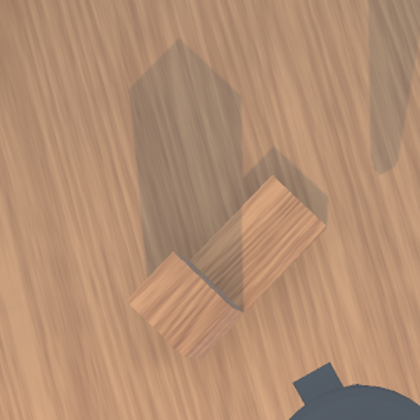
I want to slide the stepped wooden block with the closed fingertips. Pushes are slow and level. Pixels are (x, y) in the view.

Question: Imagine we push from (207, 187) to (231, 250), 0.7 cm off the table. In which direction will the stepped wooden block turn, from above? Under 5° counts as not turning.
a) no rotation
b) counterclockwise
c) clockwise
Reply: c
